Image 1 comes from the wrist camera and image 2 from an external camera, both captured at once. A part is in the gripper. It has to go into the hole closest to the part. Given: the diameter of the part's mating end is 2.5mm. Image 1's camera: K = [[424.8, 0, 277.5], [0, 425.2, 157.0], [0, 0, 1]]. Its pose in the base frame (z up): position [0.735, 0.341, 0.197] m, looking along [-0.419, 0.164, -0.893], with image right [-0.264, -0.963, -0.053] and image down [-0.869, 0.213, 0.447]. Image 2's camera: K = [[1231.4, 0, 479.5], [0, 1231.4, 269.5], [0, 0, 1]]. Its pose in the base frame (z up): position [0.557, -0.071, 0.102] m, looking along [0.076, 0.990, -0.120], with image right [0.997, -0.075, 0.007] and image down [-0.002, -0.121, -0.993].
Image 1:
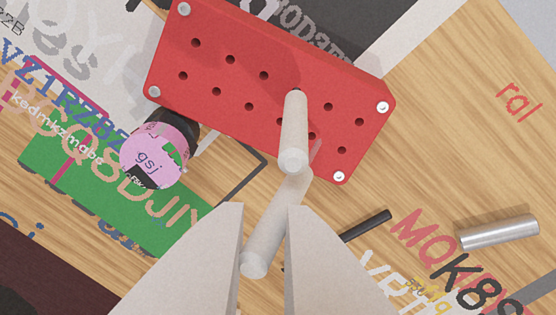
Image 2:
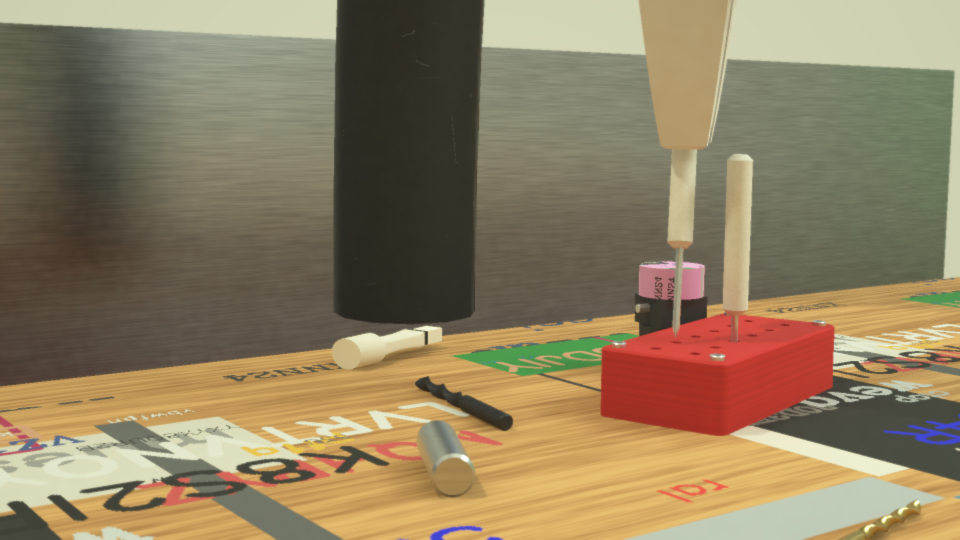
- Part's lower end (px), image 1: (320, 138)
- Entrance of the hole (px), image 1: (311, 136)
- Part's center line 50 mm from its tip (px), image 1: (290, 194)
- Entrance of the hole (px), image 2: (676, 342)
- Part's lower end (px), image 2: (675, 338)
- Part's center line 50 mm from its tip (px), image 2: (682, 198)
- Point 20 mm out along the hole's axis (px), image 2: (677, 286)
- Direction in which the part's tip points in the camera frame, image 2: [-0.07, 0.99, -0.12]
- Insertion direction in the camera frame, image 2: [-0.01, 0.99, 0.12]
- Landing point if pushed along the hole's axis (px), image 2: (675, 344)
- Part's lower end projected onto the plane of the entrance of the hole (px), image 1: (320, 136)
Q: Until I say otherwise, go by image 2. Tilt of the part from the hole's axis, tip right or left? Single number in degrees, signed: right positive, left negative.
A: -1.1
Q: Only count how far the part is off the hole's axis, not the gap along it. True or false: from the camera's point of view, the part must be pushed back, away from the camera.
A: True
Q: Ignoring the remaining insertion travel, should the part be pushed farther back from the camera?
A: Yes.
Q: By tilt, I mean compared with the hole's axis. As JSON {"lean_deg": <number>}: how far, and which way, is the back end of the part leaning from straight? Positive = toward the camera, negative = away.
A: {"lean_deg": -14.0}
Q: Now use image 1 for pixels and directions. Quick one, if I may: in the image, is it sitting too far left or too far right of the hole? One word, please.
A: right
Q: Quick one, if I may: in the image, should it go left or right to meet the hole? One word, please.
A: left
